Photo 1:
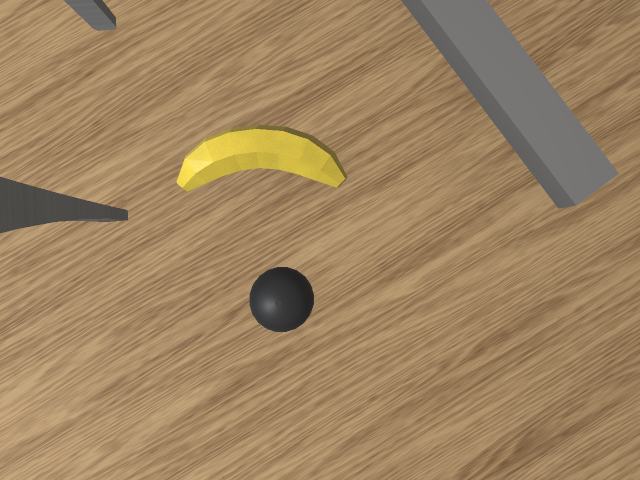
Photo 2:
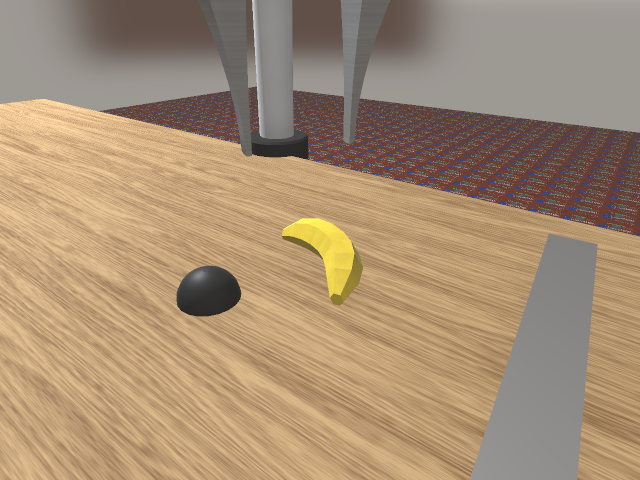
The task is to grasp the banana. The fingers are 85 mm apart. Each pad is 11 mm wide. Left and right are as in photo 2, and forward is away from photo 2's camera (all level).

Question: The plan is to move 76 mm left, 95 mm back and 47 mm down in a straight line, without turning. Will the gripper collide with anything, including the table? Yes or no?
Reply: No
